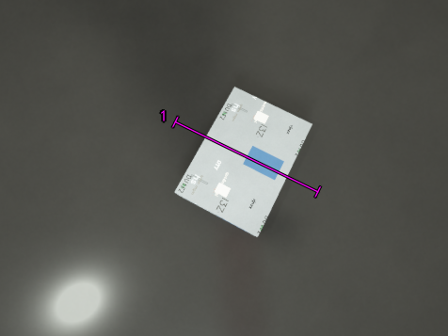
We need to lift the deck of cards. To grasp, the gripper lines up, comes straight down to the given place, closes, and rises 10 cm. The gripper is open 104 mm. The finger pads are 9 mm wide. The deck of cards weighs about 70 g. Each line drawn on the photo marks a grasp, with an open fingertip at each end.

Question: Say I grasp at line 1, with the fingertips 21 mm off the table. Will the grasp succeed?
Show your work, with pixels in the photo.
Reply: Open fingertips: (175, 121) and (317, 191)
Way in: clear.
Between the pads: nothing. They close 4 mm short of it.
Answer: No.
